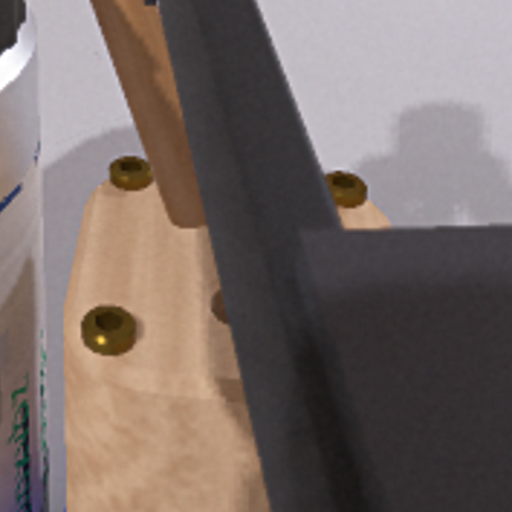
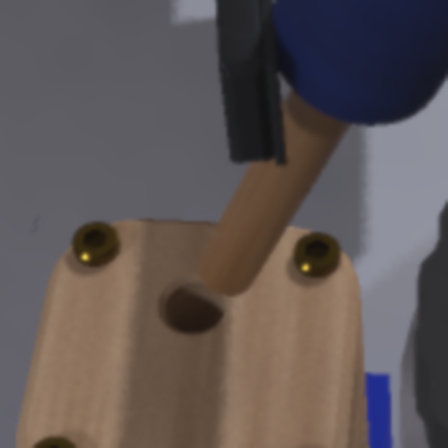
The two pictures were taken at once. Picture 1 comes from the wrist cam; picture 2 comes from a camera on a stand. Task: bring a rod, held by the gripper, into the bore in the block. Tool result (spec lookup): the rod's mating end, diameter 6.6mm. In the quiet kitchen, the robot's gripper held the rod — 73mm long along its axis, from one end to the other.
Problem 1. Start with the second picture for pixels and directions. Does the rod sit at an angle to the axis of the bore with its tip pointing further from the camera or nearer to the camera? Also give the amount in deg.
12.5° further
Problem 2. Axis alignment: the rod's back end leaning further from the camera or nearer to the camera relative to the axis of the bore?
nearer
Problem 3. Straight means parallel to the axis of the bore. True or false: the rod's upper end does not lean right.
false
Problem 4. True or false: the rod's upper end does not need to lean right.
true
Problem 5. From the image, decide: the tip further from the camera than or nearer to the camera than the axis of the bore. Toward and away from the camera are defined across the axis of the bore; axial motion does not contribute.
nearer
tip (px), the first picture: (200, 215)
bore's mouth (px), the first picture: (243, 301)
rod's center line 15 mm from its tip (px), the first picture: (153, 84)
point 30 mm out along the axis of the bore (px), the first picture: (248, 41)
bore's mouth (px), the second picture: (194, 304)
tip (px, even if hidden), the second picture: (225, 271)
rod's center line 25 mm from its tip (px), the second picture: (285, 168)
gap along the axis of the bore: 9.1 mm
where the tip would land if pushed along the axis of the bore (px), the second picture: (233, 315)
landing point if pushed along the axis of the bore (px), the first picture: (199, 290)
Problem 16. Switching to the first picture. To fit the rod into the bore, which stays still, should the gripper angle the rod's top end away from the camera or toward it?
Angle the top end 6.8 degrees toward the camera.
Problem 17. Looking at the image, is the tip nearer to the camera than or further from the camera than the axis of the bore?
further
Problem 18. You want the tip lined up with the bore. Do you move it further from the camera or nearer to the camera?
nearer
